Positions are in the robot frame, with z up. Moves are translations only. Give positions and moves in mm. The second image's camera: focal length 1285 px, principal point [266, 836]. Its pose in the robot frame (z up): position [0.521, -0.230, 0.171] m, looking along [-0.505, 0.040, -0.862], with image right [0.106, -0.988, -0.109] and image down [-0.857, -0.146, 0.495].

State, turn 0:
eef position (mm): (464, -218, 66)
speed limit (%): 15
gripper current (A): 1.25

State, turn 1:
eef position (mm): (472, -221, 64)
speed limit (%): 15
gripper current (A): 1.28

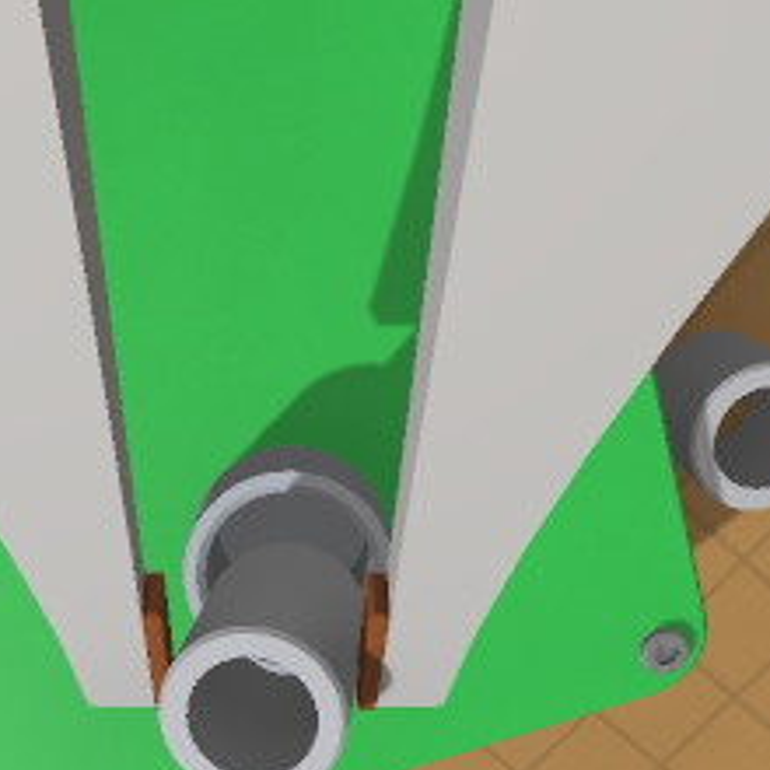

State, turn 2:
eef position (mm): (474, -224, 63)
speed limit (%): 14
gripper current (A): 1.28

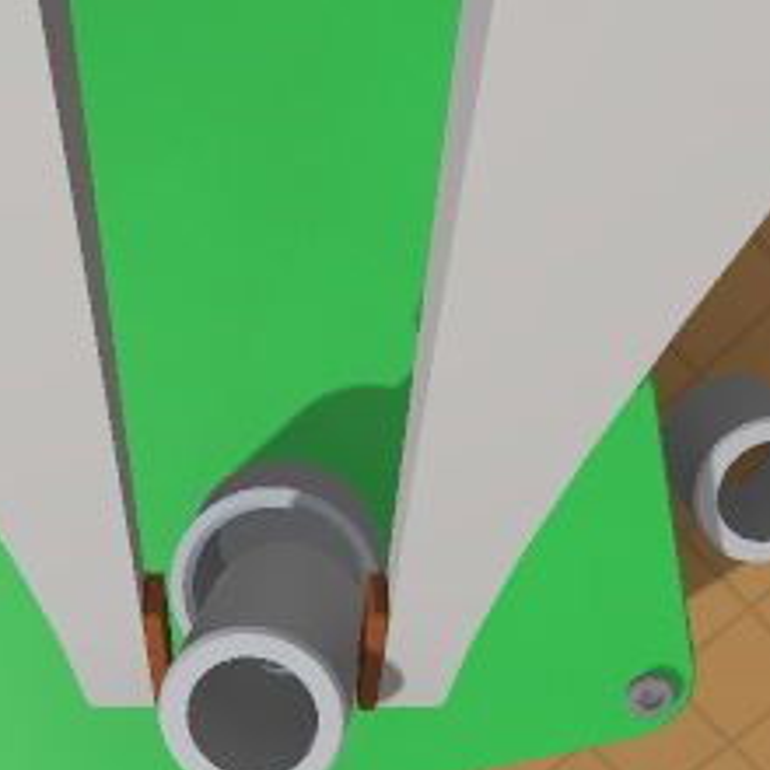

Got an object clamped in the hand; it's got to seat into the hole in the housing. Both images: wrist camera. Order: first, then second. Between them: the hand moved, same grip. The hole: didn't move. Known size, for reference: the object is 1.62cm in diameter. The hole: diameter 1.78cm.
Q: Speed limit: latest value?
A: 14%
